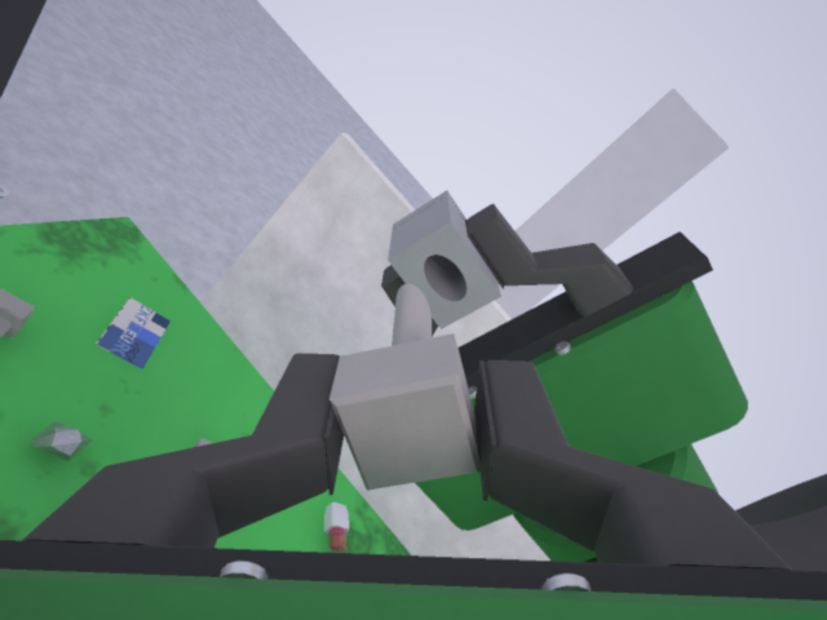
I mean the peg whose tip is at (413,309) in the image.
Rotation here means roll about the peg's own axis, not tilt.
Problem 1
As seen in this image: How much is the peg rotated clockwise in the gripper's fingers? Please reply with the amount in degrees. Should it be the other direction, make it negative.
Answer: -16
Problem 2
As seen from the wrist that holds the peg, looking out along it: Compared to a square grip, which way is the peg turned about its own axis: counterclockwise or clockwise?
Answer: counterclockwise
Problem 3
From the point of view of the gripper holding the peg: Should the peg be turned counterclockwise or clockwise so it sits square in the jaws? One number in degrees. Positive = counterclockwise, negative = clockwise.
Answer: -16
